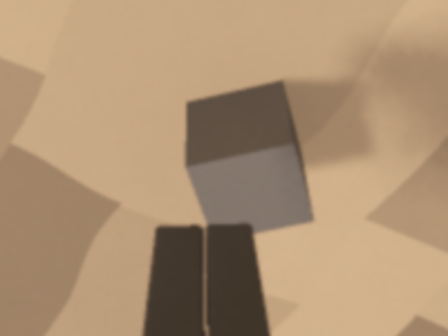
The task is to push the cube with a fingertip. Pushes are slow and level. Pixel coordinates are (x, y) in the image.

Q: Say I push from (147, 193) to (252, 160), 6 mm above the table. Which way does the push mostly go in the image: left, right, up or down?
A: right

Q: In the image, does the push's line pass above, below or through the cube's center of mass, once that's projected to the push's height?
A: Below it

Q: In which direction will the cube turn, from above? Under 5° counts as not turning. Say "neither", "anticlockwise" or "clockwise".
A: anticlockwise
